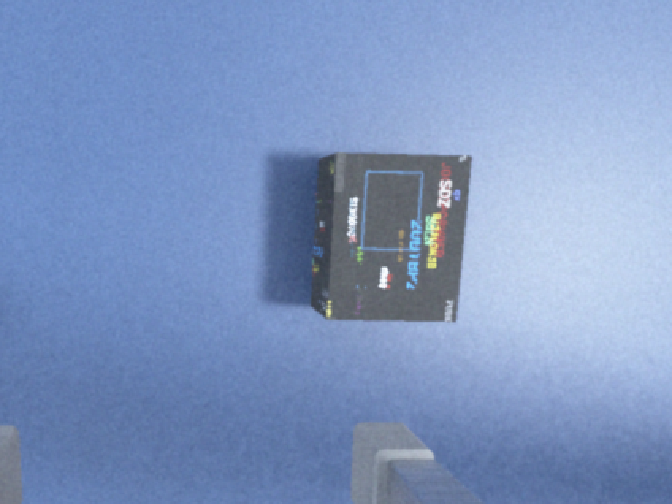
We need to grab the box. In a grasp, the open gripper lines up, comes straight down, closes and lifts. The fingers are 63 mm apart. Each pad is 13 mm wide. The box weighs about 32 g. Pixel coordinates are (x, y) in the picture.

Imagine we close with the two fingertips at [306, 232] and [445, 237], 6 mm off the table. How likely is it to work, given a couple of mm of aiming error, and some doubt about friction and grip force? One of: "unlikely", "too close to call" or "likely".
likely
